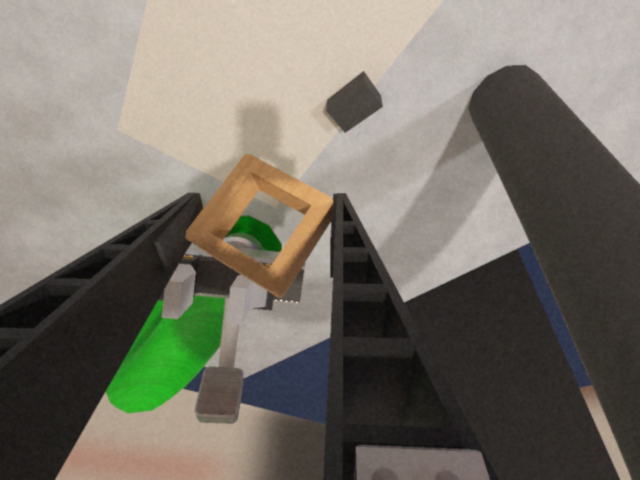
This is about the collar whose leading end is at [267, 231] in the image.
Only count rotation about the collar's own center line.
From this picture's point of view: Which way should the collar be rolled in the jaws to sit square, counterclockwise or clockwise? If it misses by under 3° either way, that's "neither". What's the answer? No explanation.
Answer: counterclockwise
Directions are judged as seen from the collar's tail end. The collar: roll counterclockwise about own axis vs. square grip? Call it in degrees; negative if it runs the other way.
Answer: -30
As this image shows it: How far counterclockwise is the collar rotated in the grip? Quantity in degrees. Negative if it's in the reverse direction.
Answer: -30
